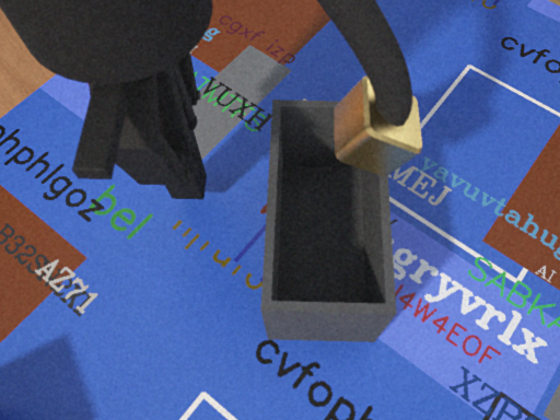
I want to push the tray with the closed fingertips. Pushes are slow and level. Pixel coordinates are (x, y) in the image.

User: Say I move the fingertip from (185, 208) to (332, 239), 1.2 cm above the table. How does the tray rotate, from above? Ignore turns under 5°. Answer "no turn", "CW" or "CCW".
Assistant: no turn

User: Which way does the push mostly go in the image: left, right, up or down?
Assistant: right
